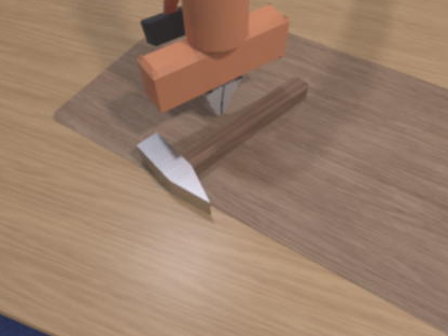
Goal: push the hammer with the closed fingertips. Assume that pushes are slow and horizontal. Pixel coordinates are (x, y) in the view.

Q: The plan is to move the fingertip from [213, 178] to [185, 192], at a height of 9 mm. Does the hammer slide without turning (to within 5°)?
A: No
